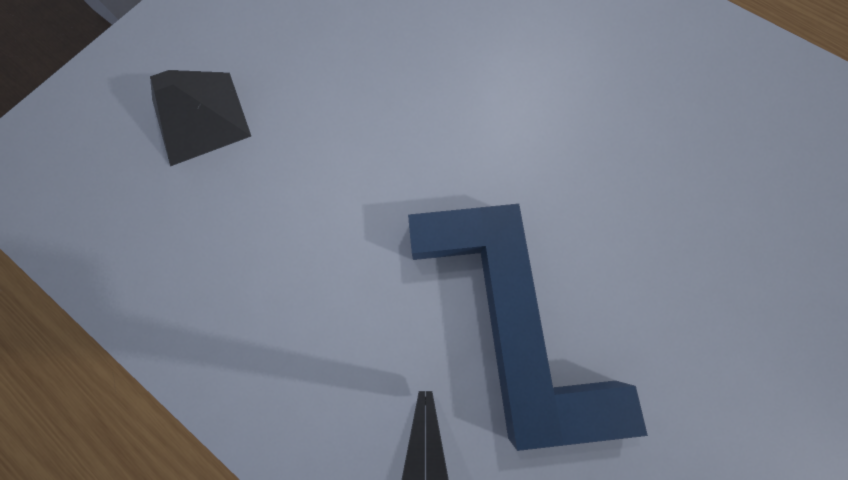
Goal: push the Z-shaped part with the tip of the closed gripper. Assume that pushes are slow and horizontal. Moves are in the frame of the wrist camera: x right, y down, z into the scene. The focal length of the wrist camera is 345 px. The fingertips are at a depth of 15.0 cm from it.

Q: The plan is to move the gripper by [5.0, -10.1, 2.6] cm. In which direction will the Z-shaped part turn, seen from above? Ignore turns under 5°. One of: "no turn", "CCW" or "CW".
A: CW

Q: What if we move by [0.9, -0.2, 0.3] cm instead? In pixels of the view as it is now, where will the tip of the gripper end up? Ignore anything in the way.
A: [444, 390]

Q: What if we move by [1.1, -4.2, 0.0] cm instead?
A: [450, 301]

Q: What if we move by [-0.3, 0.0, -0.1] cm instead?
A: [419, 399]

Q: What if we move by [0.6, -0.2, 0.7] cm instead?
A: [438, 385]

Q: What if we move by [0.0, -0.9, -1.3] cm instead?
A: [425, 389]
